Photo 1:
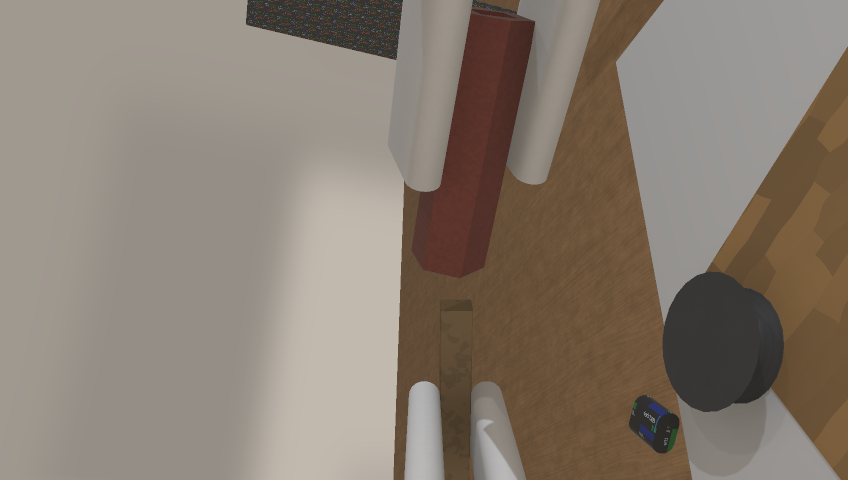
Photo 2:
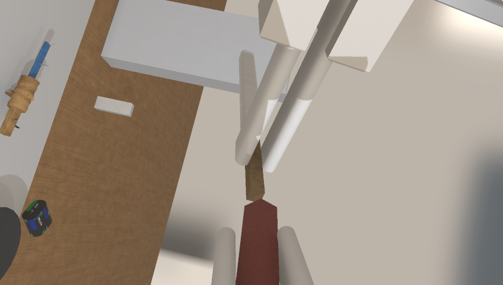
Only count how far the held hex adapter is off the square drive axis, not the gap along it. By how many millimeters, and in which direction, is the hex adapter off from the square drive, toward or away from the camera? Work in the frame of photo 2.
1 mm away from the camera
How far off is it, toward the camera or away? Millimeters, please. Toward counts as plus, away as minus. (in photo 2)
-1 mm
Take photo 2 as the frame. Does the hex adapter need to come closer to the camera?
Yes.
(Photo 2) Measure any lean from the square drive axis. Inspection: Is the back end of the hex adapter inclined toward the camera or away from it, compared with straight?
The back end is inclined 12.4° toward the camera.
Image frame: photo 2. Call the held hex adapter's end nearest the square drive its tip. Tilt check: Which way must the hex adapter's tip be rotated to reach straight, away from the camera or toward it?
The tip must be rotated 12.4° toward the camera.
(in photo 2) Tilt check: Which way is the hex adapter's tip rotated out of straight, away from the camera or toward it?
The tip is rotated 12.4° away from the camera.
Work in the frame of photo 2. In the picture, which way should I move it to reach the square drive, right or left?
left
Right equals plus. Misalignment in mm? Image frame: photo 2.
2 mm
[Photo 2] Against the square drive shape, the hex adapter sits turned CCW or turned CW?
CCW
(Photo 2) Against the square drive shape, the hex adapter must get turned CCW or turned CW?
CW
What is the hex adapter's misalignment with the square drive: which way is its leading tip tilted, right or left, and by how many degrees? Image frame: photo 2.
Right, 3.9 degrees
